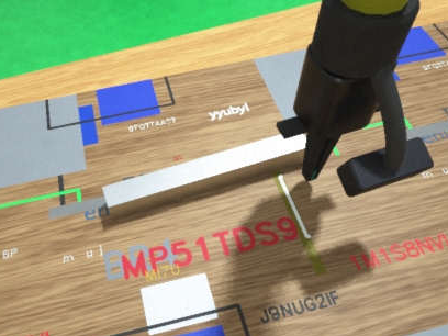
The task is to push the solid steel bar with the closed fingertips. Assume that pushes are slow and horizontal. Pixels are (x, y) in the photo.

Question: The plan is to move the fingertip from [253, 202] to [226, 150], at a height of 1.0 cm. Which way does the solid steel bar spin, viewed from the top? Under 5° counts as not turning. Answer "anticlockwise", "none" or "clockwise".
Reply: anticlockwise
